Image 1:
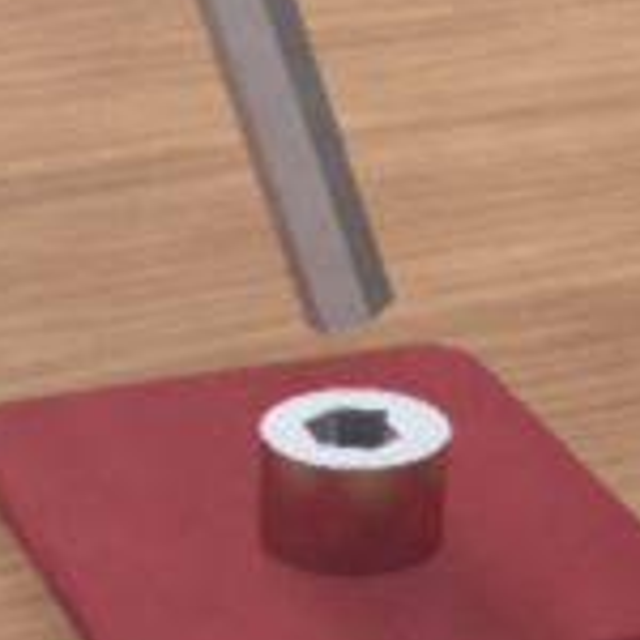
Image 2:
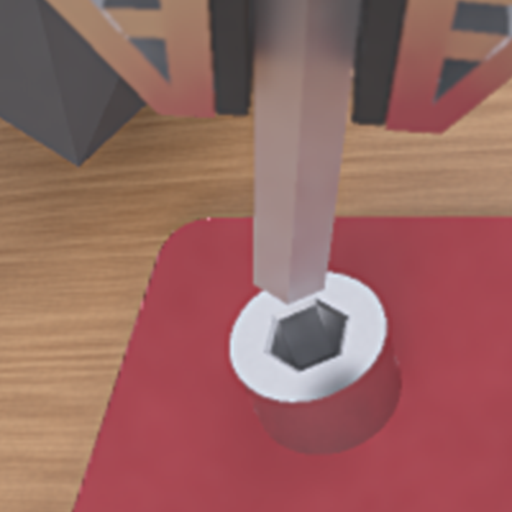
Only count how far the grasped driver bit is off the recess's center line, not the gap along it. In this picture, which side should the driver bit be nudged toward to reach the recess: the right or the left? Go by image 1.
It should be nudged toward the right.
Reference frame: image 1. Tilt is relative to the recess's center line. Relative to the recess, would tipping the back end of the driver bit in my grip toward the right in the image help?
Yes
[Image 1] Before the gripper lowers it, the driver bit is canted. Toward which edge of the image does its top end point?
Left
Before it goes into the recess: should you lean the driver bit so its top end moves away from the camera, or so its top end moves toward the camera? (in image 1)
toward
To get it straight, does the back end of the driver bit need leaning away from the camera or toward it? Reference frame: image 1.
Toward the camera
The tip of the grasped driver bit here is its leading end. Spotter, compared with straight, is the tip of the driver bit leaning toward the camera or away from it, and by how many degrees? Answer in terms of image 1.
Toward the camera, 4°
